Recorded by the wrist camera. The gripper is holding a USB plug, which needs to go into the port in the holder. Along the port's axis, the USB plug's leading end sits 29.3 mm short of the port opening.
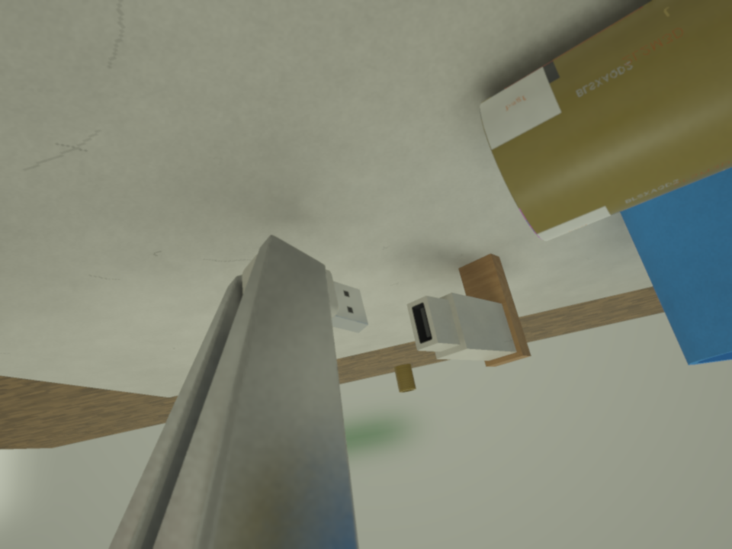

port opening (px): (421, 322)
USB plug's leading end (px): (359, 310)
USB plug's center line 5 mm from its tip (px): (345, 306)
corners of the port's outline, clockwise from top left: (411, 307), (423, 301), (432, 339), (419, 344)
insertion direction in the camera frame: [0.68, 0.15, 0.72]
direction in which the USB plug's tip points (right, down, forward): [0.75, 0.26, 0.60]
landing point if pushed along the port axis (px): (422, 319)
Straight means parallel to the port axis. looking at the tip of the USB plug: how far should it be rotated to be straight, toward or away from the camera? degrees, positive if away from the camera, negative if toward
+8°
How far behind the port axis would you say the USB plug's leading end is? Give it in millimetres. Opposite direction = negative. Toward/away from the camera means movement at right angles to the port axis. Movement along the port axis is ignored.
0.0
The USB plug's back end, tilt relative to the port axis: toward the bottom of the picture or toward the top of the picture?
up
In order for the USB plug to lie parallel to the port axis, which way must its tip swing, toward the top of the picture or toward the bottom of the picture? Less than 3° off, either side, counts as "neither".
up
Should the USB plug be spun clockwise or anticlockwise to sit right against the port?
clockwise
